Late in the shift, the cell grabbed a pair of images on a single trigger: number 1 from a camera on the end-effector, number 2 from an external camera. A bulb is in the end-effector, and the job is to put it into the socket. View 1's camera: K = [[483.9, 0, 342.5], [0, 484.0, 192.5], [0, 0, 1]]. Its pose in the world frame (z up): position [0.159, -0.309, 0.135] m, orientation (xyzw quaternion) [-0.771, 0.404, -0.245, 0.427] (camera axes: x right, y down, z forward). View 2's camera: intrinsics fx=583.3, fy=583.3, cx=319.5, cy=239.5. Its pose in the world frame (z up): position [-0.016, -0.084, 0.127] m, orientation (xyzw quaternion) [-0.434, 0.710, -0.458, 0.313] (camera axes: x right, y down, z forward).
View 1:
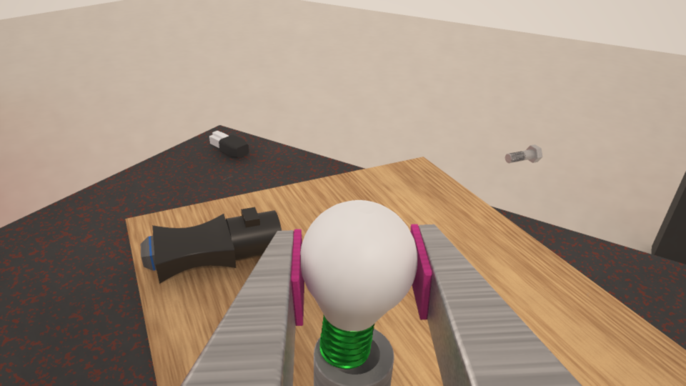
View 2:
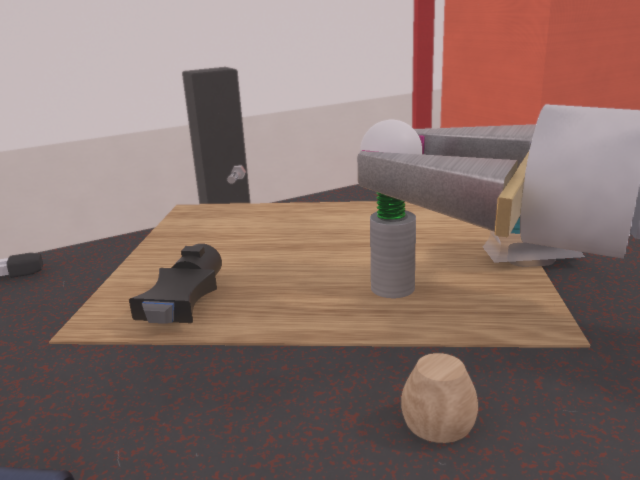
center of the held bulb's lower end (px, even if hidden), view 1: (344, 350)
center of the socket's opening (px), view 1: (354, 352)
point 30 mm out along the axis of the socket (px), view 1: (358, 284)
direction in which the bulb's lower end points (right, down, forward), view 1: [-0.11, 0.87, 0.48]
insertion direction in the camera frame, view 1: [-0.03, 0.86, 0.52]
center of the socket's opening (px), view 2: (392, 216)
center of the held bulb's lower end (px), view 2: (391, 216)
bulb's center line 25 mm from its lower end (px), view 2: (390, 173)
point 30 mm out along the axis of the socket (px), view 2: (393, 166)
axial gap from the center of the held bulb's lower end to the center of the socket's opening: 1 mm
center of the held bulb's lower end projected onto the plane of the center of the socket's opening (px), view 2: (391, 218)
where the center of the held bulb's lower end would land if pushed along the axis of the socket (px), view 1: (344, 353)

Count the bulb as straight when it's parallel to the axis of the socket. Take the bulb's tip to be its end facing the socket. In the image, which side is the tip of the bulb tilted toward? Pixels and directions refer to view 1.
Left

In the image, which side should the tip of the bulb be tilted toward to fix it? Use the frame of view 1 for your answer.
Right

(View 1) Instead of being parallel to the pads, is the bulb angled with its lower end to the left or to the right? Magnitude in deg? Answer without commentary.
left, 8 deg

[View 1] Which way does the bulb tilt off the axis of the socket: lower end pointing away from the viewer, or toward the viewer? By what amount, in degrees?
toward, 3 deg

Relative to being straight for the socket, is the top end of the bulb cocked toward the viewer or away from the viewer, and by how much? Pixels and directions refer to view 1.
Away from the viewer, 3°

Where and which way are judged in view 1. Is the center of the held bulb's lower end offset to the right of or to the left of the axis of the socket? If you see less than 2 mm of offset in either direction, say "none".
left

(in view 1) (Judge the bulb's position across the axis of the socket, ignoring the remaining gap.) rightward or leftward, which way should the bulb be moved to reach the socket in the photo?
rightward
